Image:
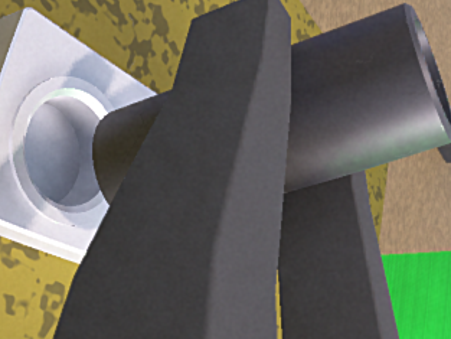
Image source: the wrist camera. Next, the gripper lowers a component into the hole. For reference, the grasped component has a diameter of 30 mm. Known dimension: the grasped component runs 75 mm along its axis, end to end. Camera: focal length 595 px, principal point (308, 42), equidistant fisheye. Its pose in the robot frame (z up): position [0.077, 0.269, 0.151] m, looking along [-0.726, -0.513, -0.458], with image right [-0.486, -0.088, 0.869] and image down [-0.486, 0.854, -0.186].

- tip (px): (132, 169)
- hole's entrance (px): (73, 150)
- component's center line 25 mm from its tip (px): (219, 142)
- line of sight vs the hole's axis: 39 degrees
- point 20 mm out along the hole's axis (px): (123, 144)
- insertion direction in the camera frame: [-0.87, 0.19, 0.46]
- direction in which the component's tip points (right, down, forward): [-0.91, 0.33, 0.26]
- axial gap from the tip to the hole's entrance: 22.8 mm
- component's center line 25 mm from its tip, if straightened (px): (212, 162)
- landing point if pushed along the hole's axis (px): (75, 173)

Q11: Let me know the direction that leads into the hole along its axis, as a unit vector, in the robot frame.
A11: [0.00, 0.00, -1.00]

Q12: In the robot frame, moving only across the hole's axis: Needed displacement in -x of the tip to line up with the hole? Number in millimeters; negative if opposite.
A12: -2.2

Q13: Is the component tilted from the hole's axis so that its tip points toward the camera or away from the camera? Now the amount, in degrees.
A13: 11 degrees toward

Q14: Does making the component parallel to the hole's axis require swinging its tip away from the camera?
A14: yes

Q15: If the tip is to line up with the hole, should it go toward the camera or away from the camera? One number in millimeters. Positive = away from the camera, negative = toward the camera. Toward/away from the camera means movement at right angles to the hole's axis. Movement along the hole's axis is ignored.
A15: +0.4

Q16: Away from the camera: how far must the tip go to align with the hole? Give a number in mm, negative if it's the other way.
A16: +0.4

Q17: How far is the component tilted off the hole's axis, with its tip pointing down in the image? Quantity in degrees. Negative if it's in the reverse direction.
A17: +10

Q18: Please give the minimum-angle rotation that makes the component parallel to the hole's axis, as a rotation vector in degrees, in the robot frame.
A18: [-13, 5, 0]
